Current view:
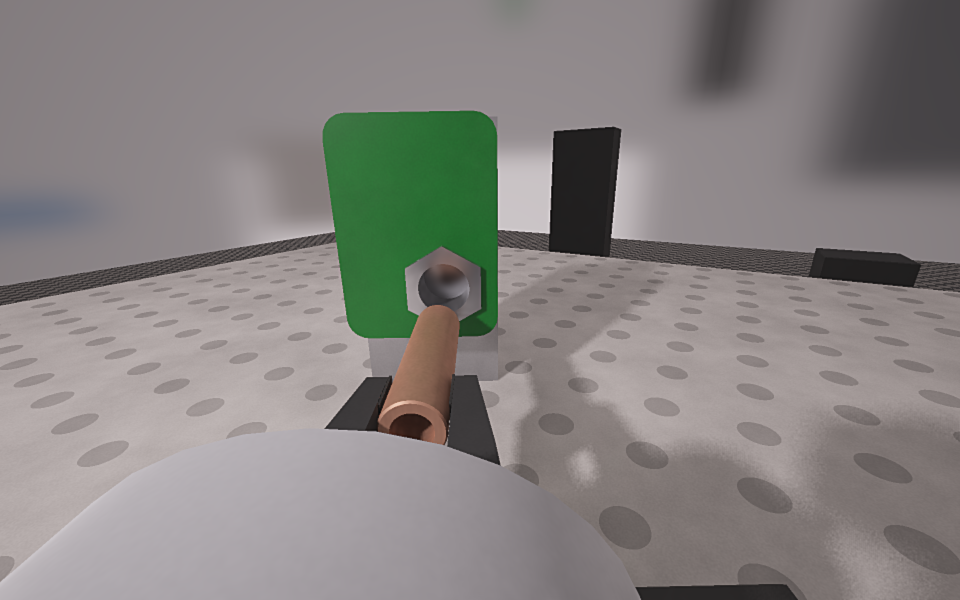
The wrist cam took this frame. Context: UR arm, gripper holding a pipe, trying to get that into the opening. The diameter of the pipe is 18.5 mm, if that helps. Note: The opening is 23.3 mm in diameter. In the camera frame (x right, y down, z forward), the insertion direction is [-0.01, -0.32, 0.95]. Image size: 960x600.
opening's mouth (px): (443, 289)
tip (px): (438, 325)
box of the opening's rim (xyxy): [418, 264, 469, 313]
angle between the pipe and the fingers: 0°
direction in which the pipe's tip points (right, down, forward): [-0.01, -0.32, 0.95]
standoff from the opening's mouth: 12.1 mm
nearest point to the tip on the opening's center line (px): (441, 297)
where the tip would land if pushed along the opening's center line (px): (440, 315)

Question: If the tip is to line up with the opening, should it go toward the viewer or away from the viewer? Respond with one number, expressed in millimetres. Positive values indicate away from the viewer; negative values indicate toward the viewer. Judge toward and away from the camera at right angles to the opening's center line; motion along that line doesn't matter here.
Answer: -12.6
